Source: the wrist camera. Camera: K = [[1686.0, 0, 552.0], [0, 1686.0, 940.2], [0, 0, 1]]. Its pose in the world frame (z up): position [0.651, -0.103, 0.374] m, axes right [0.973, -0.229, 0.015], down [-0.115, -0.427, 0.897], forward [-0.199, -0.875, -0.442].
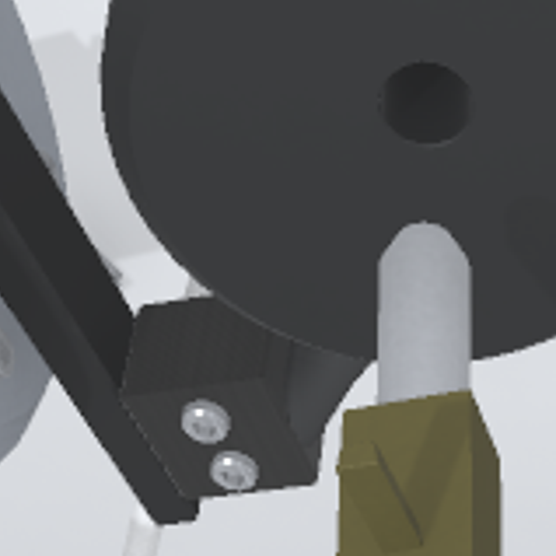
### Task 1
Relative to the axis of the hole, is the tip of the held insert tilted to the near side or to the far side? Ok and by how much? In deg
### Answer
near side, 6°

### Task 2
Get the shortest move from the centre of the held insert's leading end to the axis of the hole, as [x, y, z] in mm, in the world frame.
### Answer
[0.0, -0.1, 0.0]

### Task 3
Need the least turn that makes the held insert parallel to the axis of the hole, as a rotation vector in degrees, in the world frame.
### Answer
[-5, 2, 0]

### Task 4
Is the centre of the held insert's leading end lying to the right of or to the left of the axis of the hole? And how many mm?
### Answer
0 mm

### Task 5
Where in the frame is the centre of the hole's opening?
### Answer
[426, 105]

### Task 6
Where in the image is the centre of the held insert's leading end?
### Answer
[424, 244]

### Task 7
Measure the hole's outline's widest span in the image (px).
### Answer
93 px

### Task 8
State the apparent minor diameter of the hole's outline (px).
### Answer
81 px

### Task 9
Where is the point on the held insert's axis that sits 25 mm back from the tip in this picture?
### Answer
[422, 519]

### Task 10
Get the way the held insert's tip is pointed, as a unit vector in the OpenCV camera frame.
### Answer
[-0.02, -0.93, 0.36]

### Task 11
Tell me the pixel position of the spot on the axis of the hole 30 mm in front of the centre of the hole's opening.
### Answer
[423, 381]

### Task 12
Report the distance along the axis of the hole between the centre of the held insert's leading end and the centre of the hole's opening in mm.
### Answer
16 mm

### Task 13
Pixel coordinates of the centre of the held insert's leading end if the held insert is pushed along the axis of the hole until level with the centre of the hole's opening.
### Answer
[426, 104]
